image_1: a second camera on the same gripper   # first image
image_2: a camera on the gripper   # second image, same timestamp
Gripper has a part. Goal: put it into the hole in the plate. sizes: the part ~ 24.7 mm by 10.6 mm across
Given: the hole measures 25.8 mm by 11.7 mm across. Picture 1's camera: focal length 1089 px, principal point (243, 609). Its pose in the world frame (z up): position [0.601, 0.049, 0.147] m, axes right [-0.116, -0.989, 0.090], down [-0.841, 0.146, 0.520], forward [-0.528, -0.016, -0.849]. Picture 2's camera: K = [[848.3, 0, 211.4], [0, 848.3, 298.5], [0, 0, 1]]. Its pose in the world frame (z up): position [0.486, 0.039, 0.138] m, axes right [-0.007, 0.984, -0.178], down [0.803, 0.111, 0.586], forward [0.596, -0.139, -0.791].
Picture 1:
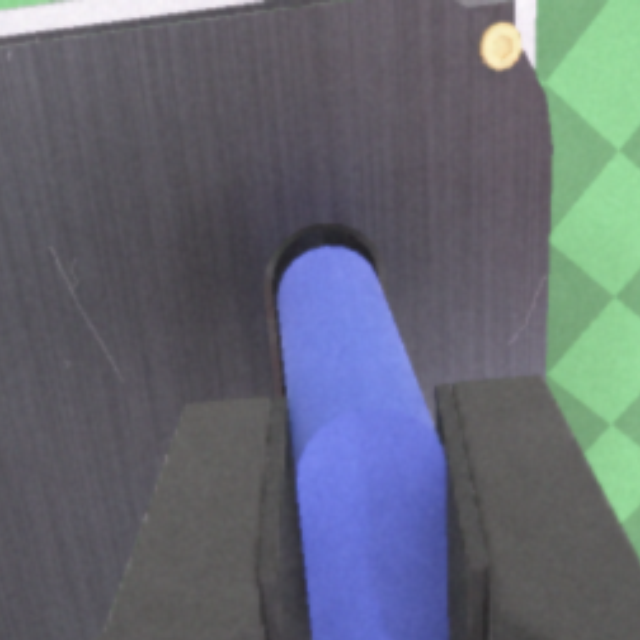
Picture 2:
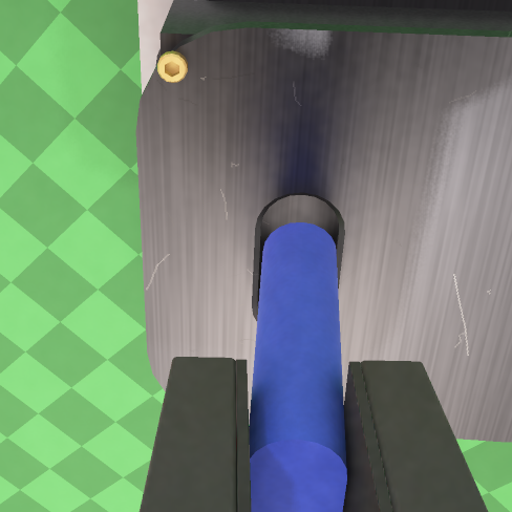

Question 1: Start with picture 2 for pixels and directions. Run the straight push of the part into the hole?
Yes. It's lined up and straight, so push it straight in.
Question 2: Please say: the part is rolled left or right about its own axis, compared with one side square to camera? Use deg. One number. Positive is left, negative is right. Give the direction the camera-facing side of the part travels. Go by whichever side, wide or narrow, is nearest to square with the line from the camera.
-3
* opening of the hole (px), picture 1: (330, 349)
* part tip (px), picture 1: (333, 363)
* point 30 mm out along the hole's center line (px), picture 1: (354, 460)
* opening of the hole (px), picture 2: (296, 270)
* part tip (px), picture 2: (296, 293)
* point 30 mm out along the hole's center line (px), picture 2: (294, 405)
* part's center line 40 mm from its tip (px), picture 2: (292, 501)
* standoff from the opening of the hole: 5.5 mm
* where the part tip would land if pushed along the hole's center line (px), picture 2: (296, 272)
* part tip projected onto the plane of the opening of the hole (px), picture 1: (330, 346)
